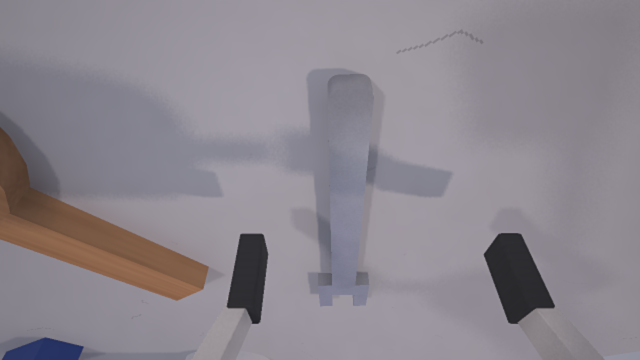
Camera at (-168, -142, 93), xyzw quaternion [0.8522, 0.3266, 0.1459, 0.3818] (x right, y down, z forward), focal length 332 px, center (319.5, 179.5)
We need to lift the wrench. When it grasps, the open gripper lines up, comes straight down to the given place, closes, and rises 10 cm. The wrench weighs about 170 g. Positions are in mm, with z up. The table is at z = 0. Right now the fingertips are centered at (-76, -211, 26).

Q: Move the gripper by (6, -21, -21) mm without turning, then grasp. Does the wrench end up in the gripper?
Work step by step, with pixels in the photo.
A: Open fingertips: (255, 226) and (438, 226)
Their height above the table: 5 mm
Way in: clear.
The fingers overlap it by 3 mm from their tips.
Width at the pads: 13 mm
Once gripped, the pads press on it head-on.
Weight: about 170 g
Center of mass: (344, 240), 14 mm horizontally from the middle of where it's gripped
The pads can hold that.
Answer: Yes.
